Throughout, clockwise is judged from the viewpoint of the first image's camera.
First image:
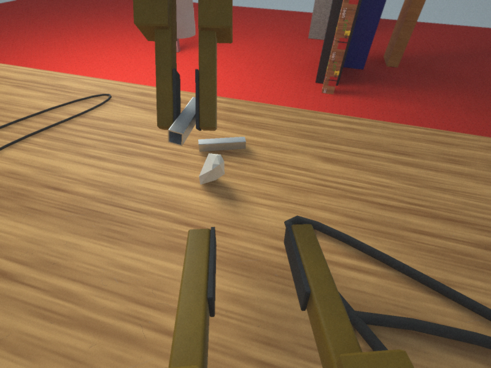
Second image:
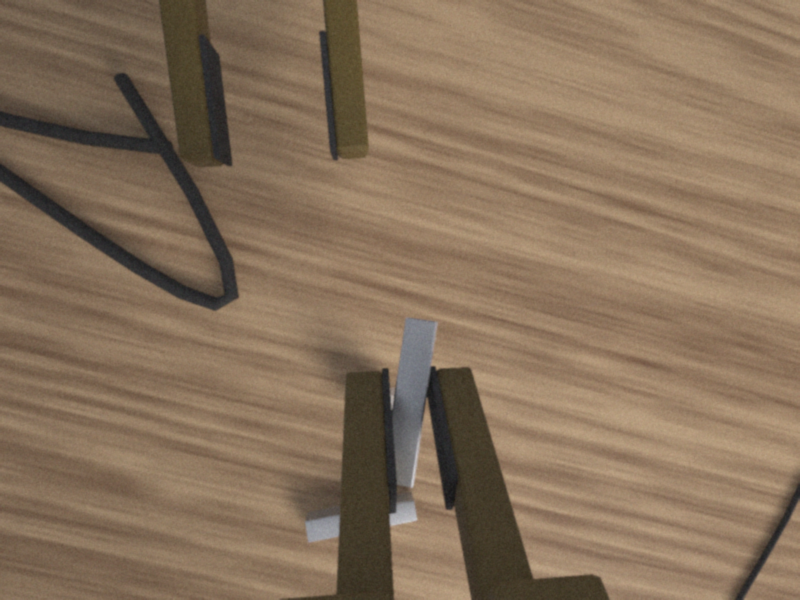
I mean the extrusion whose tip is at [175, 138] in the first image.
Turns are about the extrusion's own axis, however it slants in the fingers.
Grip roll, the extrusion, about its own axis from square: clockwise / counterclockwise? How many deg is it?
11 degrees clockwise
